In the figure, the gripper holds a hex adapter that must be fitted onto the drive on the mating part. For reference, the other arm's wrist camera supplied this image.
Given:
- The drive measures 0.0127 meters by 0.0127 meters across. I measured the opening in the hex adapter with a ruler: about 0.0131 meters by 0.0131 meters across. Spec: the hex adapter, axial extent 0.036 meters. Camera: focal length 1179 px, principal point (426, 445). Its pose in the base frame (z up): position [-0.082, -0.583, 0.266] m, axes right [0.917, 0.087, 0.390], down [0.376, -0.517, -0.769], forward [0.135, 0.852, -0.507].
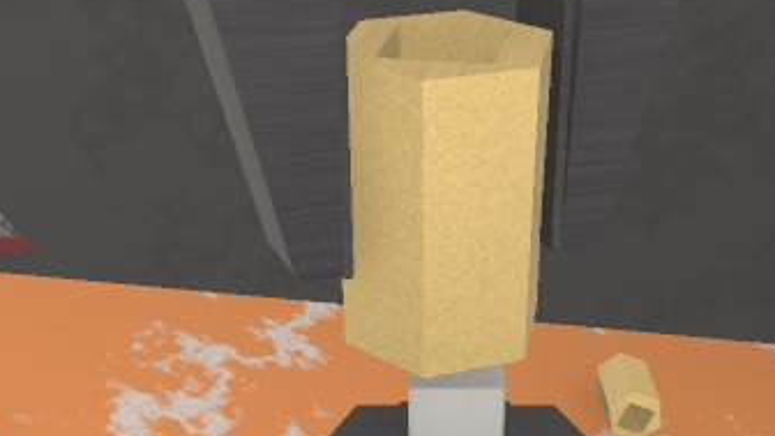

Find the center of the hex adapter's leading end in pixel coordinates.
(443, 327)
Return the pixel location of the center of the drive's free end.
(455, 367)
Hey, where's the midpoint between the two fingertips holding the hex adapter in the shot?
(436, 248)
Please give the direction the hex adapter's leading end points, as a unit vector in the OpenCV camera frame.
[0.00, 0.81, 0.58]
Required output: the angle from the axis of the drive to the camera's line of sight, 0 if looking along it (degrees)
64°
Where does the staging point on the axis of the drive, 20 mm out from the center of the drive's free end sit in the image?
(457, 222)
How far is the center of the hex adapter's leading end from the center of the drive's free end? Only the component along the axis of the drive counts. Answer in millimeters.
6.7 mm
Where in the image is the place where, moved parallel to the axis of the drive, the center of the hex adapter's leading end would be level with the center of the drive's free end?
(442, 374)
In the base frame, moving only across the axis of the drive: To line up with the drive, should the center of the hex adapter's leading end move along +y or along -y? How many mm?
+y, 2.2 mm
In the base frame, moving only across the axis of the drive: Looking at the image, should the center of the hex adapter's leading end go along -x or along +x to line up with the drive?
+x
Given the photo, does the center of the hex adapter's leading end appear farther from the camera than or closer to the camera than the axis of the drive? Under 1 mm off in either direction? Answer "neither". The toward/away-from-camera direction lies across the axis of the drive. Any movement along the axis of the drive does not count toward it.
closer
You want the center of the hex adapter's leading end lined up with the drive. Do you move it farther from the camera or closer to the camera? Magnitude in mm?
farther, 2.1 mm
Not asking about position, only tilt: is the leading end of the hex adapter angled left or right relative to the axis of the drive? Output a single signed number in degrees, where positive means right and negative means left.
0
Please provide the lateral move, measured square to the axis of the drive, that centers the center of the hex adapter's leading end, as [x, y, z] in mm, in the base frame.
[1.5, 2.2, 0.6]
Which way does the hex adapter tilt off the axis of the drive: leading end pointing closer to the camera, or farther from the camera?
farther
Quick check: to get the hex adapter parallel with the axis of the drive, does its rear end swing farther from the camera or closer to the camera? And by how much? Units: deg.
farther, 6°
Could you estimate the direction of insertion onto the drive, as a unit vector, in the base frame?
[0.39, -0.03, -0.92]
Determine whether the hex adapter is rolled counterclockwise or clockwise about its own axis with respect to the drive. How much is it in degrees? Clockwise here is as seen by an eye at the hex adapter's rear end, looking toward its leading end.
clockwise, 11°
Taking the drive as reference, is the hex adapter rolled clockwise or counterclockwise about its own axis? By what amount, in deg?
clockwise, 11°
